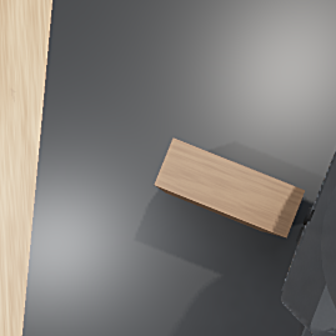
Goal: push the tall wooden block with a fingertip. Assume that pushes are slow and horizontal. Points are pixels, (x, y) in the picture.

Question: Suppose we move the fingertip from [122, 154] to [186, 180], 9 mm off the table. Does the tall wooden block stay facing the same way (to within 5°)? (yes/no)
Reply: yes
